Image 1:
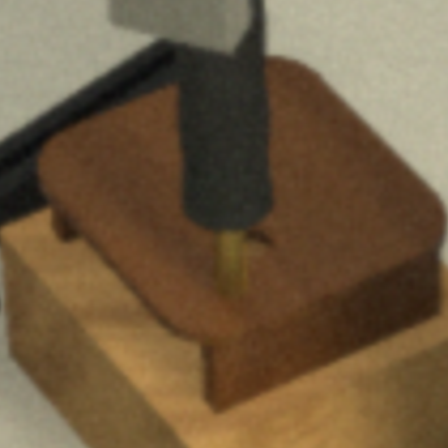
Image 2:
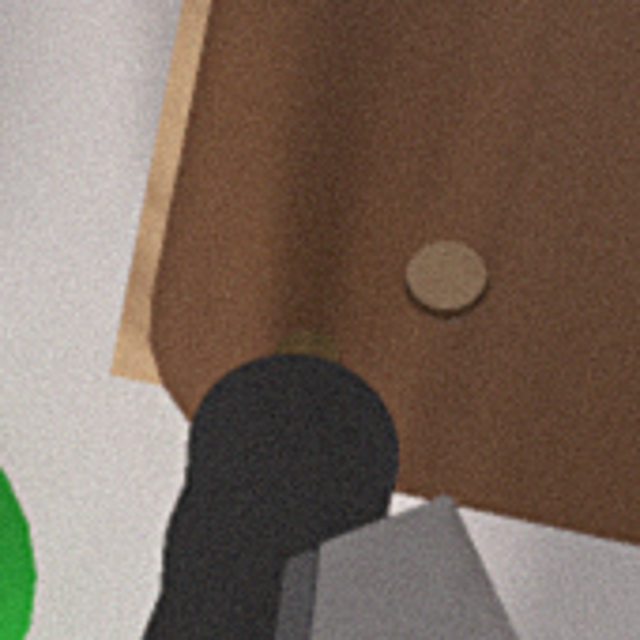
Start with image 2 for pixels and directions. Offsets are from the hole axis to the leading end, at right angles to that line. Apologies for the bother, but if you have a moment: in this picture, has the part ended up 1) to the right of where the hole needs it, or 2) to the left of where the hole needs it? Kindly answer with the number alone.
2

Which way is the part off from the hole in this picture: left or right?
left

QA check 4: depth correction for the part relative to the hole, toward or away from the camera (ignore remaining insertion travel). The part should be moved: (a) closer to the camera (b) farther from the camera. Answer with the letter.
a

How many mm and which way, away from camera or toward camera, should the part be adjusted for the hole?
5.2 mm toward the camera.

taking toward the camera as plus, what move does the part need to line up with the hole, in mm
+5.2 mm
